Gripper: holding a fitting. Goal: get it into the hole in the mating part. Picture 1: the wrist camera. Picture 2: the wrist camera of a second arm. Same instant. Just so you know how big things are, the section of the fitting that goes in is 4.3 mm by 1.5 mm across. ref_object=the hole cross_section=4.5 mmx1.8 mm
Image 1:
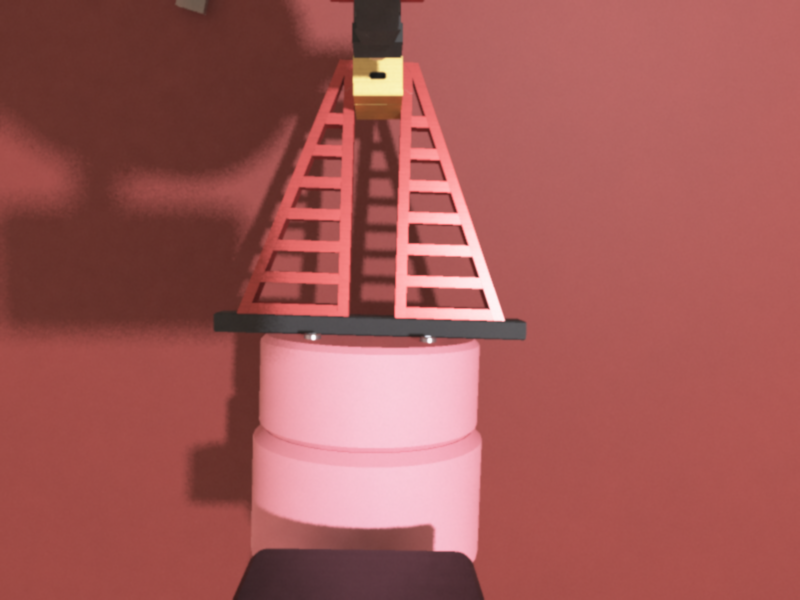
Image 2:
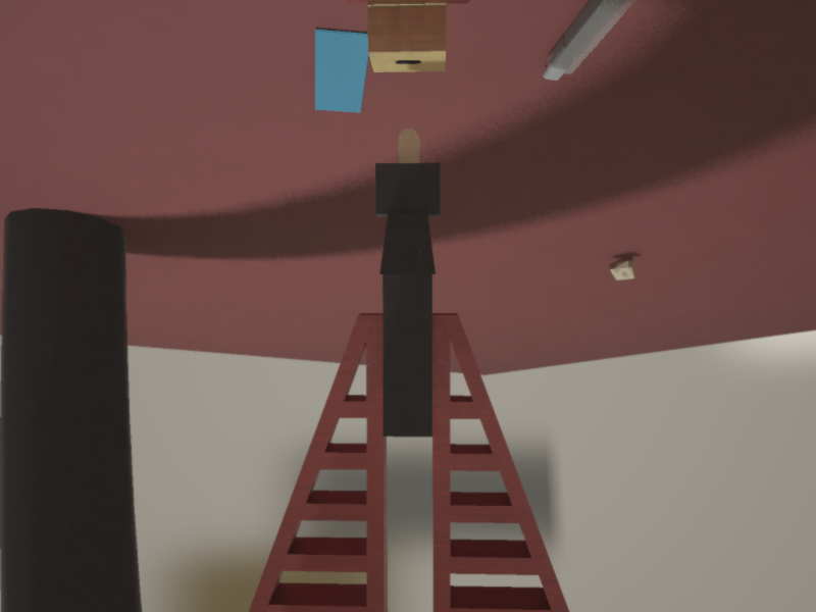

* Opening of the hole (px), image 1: (377,75)
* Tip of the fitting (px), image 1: (377,58)
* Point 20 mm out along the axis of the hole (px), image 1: (377,46)
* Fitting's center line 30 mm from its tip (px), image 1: (377,4)
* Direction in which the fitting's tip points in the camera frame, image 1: [-0.03, 0.00, 1.00]
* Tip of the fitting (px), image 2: (408,128)
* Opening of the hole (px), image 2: (408,62)
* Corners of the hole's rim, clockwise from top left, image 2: (395,60), (420,60), (420,63), (396,63)
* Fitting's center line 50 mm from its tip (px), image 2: (408,390)
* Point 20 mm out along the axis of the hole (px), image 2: (408,169)
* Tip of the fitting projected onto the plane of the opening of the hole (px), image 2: (408,61)
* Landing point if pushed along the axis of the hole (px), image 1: (377,76)
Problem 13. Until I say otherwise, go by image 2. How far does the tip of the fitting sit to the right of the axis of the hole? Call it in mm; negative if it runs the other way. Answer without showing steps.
0.0
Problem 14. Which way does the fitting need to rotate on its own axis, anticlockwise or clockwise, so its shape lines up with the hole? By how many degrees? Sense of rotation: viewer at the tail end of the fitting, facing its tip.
0°
